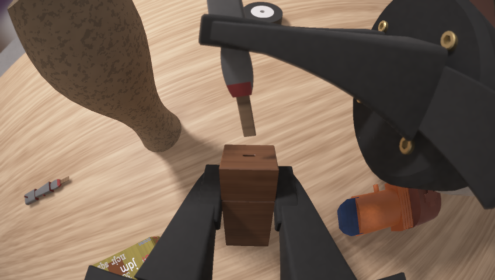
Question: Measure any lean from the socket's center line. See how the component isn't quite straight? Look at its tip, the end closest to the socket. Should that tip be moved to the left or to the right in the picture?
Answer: Left
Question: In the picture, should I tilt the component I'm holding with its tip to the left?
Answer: Yes
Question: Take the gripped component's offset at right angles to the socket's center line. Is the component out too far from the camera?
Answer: No
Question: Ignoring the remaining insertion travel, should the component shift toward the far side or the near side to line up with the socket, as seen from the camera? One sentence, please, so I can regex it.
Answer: It should shift toward the far side.
